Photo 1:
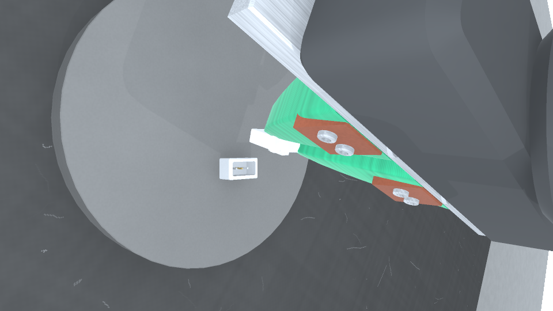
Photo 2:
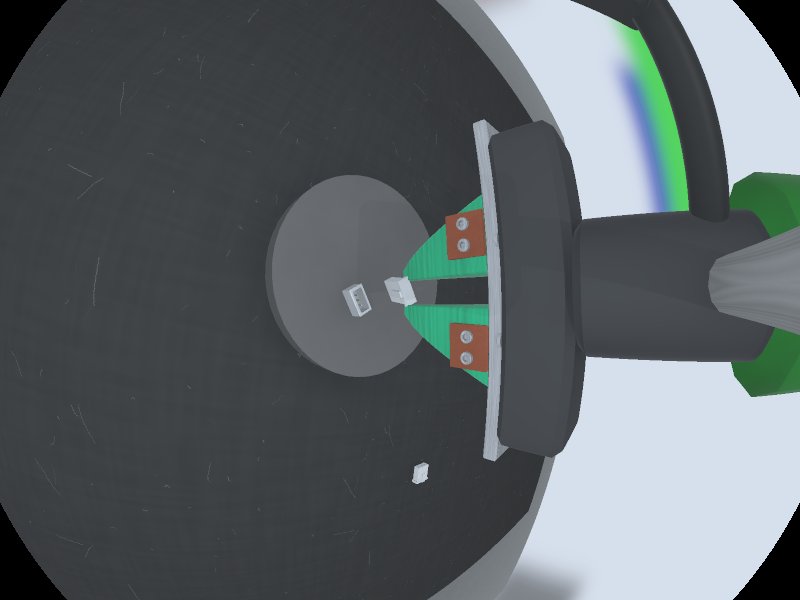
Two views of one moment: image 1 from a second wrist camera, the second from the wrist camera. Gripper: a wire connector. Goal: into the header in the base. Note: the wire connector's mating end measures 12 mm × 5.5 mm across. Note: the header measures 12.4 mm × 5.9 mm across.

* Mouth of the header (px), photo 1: (244, 168)
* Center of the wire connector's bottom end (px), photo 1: (261, 135)
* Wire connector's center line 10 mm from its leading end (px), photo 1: (278, 141)
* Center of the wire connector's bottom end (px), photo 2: (391, 289)
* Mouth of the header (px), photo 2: (361, 300)
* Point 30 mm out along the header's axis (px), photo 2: (401, 299)
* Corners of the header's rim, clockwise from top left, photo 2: (352, 291), (360, 286), (369, 308), (361, 313)
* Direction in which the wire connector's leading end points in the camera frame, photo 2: [-0.51, -0.11, 0.85]
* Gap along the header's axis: 10.2 mm
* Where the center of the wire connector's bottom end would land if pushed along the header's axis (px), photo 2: (379, 289)
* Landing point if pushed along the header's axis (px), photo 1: (245, 136)
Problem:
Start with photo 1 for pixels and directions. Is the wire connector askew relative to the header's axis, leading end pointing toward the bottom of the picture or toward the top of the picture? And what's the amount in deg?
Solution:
14.7° up
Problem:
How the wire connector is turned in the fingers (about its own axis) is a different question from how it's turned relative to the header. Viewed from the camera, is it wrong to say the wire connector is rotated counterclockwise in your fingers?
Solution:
No
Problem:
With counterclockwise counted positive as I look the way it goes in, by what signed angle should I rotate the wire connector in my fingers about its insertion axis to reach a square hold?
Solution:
-24.2°
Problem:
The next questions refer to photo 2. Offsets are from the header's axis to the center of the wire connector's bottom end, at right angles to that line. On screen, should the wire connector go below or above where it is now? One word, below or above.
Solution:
below
